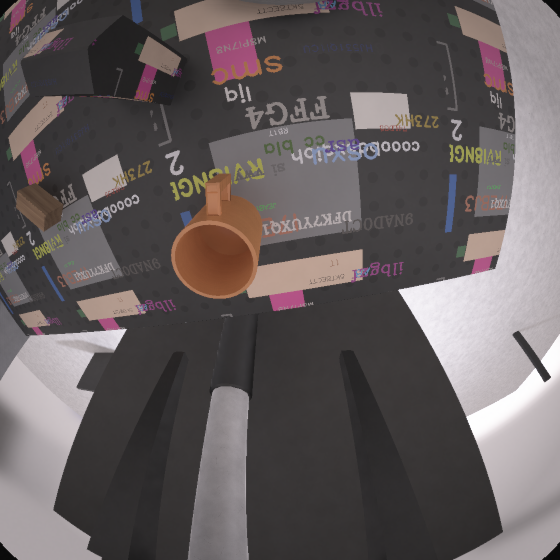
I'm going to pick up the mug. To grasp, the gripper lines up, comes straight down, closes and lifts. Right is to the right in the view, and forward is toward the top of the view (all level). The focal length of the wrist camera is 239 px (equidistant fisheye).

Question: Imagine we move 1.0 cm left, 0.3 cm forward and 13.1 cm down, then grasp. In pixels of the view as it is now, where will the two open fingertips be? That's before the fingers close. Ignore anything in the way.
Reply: [216, 243] and [299, 240]

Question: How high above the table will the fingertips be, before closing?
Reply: 5.4 cm

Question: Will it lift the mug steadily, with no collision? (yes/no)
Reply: yes

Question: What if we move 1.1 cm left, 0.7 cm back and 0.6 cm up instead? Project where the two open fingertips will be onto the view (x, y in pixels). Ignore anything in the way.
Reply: [169, 370] and [318, 373]

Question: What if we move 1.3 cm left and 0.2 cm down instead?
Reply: [166, 351] and [314, 353]
